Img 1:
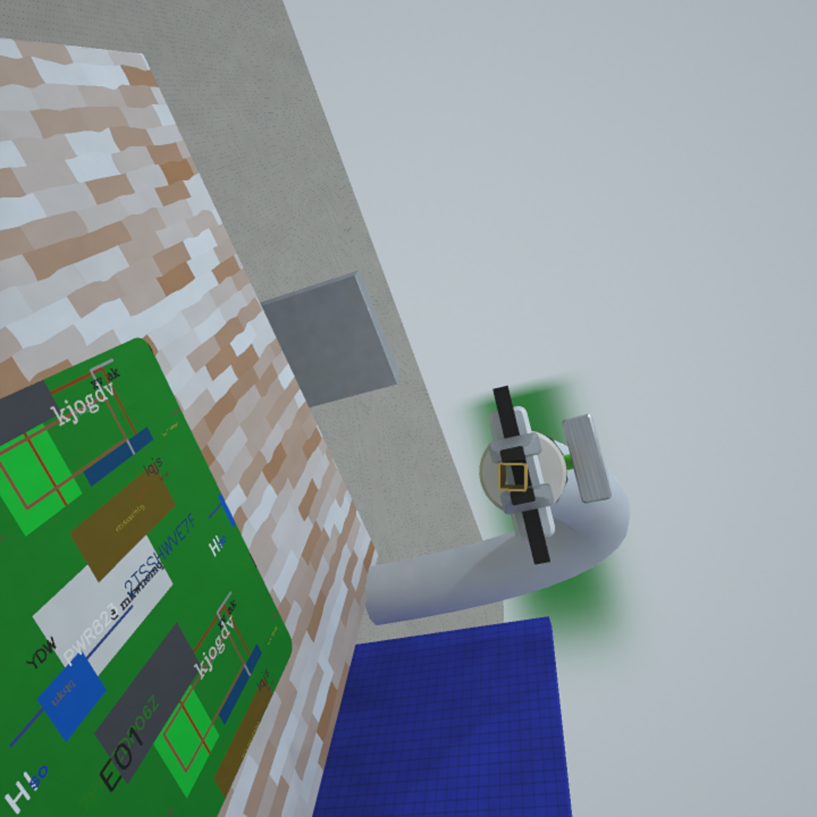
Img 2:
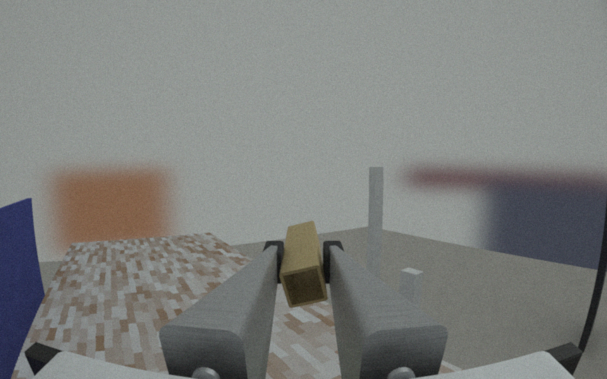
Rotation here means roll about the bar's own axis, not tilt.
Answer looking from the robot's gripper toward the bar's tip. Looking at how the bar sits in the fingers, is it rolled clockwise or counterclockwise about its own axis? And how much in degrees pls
counterclockwise, 13.9°
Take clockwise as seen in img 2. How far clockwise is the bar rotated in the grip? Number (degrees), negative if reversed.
-13.9
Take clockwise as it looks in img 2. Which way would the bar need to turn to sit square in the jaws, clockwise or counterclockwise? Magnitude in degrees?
clockwise, 13.9°
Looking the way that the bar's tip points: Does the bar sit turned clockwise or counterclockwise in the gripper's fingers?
counterclockwise
